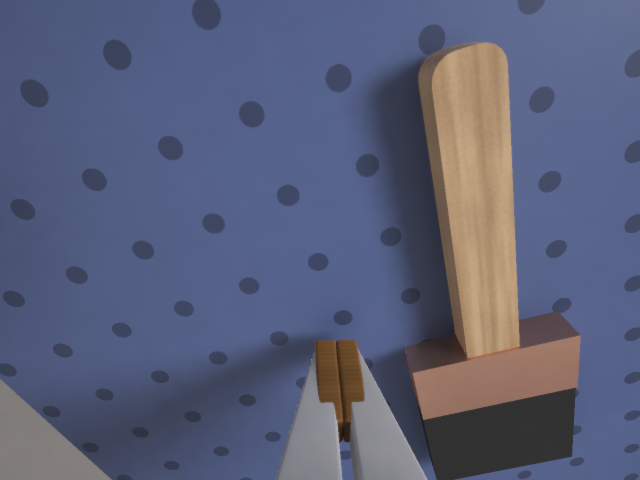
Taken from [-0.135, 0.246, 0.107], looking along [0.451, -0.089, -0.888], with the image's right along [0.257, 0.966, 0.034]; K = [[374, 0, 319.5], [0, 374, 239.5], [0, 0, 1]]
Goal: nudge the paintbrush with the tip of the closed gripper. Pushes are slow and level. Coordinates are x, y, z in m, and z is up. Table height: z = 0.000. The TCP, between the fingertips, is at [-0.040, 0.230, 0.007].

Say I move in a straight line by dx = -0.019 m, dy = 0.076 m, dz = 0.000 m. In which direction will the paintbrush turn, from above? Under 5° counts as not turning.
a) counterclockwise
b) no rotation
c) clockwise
c
